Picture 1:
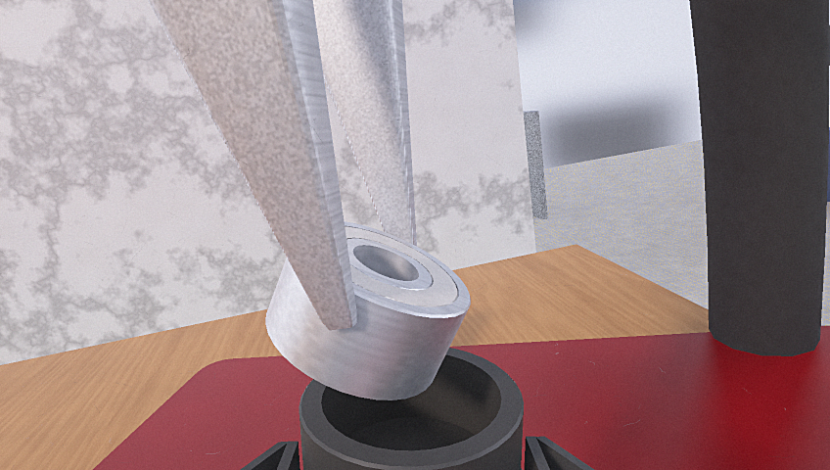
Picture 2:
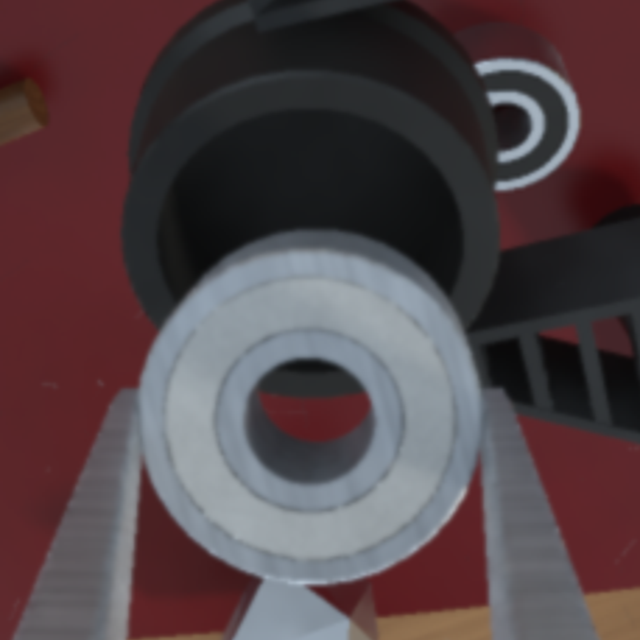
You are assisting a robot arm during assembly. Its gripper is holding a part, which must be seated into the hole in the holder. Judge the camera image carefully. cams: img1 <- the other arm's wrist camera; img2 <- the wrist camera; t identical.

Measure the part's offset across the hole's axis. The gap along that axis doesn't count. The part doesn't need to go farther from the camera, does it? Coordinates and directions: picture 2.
No, it doesn't.

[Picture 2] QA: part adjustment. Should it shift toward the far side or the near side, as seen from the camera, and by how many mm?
Near side, 9.8 mm

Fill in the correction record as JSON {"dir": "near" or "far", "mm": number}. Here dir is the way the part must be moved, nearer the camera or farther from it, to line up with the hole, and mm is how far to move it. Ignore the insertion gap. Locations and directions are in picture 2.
{"dir": "near", "mm": 9.8}

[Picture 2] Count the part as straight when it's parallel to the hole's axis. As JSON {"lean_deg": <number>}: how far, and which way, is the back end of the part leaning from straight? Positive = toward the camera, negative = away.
{"lean_deg": 24}

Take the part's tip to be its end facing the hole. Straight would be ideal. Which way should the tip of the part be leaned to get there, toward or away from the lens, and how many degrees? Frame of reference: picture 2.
Toward the lens, 24°

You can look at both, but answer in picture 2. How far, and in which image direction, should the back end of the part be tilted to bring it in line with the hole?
2° to the right

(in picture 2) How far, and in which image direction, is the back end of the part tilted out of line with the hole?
2° to the left

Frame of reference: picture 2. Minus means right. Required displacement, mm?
1.0 mm
